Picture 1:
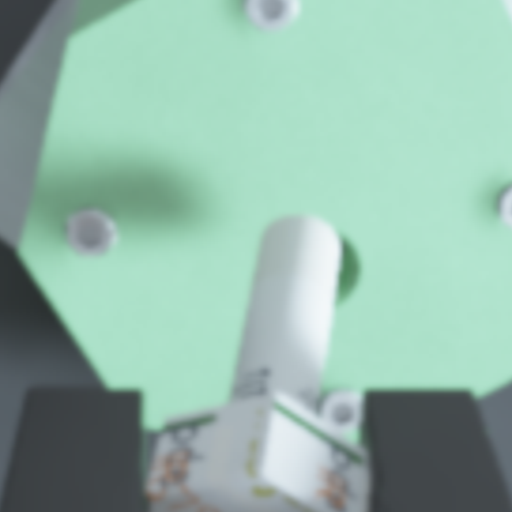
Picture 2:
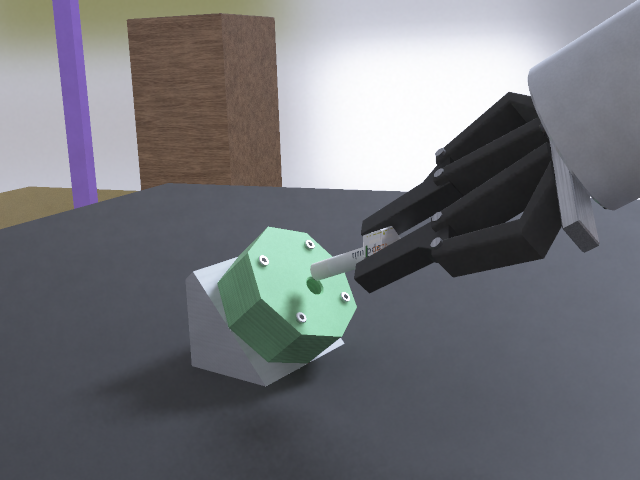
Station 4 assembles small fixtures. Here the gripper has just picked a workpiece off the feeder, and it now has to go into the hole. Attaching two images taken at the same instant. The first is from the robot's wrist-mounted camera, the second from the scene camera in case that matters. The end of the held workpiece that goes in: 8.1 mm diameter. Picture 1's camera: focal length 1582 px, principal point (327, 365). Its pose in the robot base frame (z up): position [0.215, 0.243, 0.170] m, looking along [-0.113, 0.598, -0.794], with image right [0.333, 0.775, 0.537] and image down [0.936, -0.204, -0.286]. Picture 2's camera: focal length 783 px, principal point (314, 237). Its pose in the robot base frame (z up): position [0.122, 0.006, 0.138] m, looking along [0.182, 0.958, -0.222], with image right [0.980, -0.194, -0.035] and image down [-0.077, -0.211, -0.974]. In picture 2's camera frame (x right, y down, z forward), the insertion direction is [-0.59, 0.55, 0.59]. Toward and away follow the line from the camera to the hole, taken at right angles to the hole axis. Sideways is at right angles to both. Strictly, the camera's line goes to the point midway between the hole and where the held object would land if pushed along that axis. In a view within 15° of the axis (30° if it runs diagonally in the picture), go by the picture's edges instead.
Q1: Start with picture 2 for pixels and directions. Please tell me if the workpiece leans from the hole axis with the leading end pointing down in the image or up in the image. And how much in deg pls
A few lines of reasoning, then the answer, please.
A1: Leading end at (316, 272)
30 mm back along its center line: (370, 254)
If it were straight, that would be at (357, 234)
The difference has a component of 23.1 px down in the image
At about 2.36 px/mm, that's 23.1 / 2.36 = 9.8 mm
Its tail end leans asin(9.8 / 30) = 19° that way, so its leading end points up in the image
Answer: Up, 19 degrees
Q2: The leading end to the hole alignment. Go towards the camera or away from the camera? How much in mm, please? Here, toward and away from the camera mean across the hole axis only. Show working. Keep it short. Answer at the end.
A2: Picture 2: leading end at (316, 272), hole at (314, 285)
Picture 1: leading end at (298, 247), hole at (314, 269)
Let g be the gap along the axis, d the offset away from picture 2's camera, and s the offset downward in picture 2
s ≈ -4.4 mm
In picture 2 it looks 4.4 mm out along the axis: 0.79 g + 0.62 d = 4.4
In picture 1 it looks -1.1 mm across the axis (right is positive): 0.78 d - 0.63 s = -1.1
Solving: g = 9.5 mm, d = -5.0 mm
Answer: Away, 5.0 mm
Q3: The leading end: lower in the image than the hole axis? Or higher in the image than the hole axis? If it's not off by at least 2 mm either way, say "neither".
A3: Higher
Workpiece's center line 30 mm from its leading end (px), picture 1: (264, 453)
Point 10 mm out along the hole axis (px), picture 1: (322, 304)
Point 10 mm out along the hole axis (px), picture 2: (328, 274)
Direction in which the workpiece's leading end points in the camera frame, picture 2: [-0.77, 0.27, 0.58]
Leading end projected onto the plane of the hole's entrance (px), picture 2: (303, 283)
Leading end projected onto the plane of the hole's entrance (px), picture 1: (292, 216)
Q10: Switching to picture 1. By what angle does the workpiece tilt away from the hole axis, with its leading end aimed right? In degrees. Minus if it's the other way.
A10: 13
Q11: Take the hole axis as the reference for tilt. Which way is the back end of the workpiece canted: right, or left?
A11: It's canted left.
